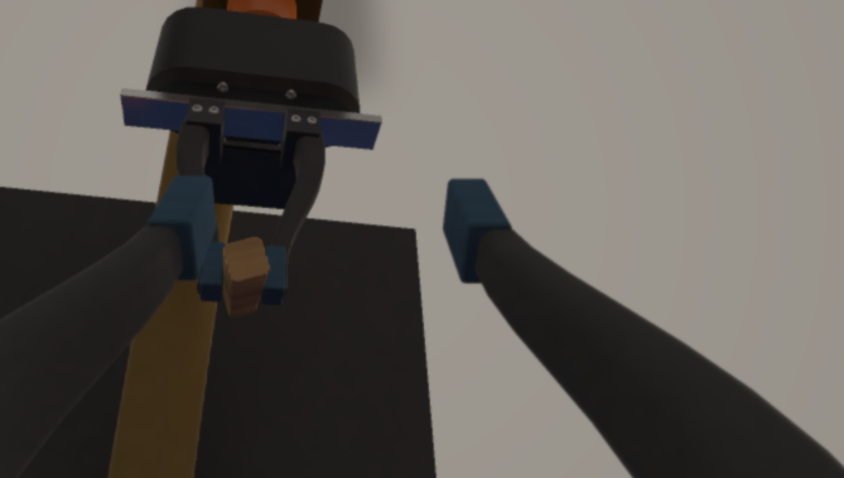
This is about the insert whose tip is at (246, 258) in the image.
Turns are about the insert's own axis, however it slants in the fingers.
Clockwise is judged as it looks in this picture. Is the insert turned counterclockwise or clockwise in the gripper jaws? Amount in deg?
Counterclockwise, 19 degrees
